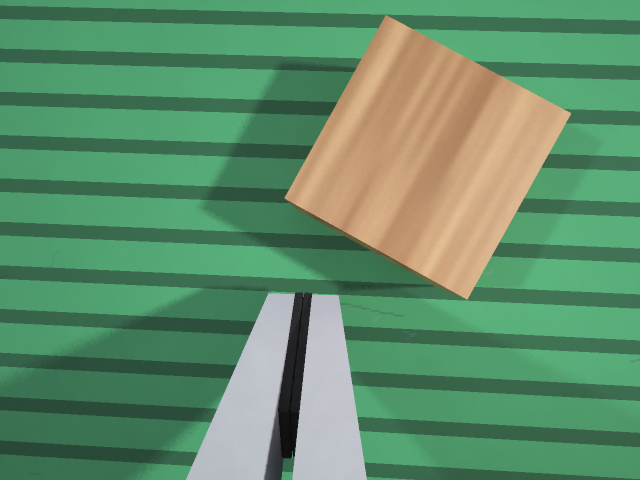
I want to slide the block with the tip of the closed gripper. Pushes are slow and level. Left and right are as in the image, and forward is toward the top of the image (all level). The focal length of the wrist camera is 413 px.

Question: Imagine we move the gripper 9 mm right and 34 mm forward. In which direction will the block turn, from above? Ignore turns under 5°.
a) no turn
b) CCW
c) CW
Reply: c
